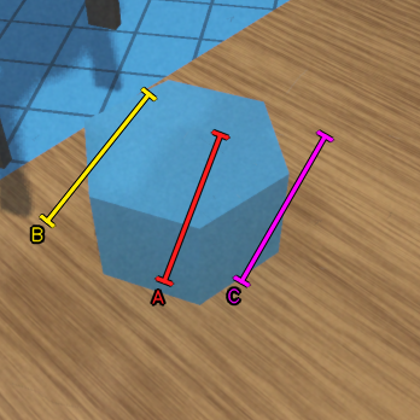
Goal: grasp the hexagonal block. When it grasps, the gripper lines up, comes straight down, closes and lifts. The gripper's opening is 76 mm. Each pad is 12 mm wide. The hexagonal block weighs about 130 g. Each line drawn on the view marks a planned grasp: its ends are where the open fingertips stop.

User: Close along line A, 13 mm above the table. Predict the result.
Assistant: It's held firmly, and lifts cleanly.
